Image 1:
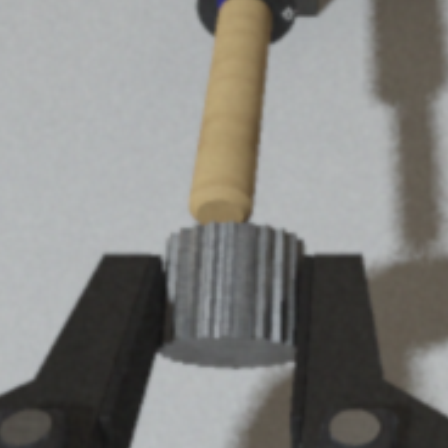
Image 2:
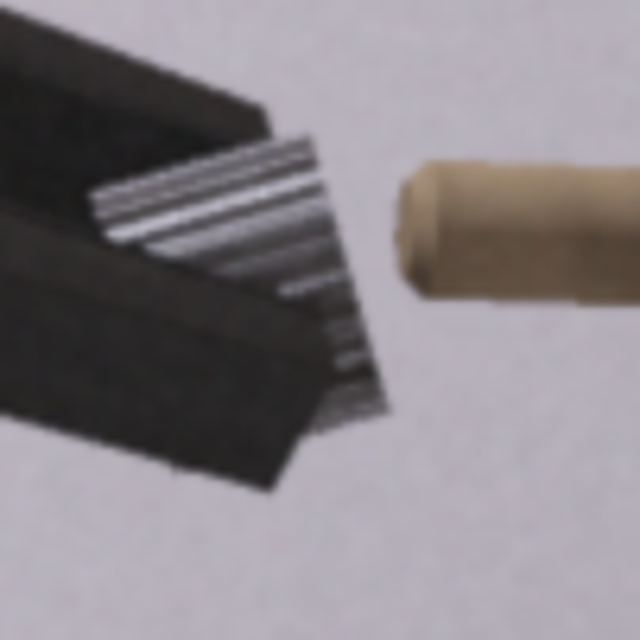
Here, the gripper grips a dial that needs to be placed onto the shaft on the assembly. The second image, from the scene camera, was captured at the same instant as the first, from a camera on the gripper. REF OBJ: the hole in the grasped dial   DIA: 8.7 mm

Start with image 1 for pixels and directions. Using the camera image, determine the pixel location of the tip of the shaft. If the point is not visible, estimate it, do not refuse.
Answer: (219, 215)
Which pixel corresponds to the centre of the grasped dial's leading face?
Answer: (236, 244)
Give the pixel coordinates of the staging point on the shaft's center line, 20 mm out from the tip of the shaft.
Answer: (202, 350)
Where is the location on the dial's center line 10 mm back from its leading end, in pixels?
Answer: (232, 324)
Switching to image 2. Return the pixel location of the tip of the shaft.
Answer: (404, 228)
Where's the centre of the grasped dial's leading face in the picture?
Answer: (350, 271)
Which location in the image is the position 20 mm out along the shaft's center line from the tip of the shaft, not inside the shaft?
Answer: (72, 216)
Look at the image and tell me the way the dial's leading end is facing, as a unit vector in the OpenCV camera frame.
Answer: [0.95, -0.28, -0.15]
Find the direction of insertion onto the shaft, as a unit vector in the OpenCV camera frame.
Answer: [1.00, 0.04, 0.03]
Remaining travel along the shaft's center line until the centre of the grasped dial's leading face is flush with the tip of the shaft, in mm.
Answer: 3.3 mm
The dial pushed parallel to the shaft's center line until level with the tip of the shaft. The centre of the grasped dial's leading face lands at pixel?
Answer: (405, 273)
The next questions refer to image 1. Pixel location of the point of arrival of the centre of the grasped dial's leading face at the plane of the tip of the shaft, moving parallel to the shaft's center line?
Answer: (238, 224)
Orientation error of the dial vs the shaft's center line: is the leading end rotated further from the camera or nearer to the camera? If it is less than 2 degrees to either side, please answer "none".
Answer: nearer
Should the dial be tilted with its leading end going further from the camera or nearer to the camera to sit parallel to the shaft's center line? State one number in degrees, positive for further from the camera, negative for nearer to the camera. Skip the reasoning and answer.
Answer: 21
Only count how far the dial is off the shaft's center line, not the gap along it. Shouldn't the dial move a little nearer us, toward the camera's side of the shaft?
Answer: Yes
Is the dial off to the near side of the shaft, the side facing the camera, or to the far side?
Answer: far
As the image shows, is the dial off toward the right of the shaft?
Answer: Yes
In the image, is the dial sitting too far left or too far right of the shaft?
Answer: Right
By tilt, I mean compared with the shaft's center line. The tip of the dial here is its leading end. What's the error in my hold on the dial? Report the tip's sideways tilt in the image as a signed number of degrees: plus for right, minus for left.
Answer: -3°
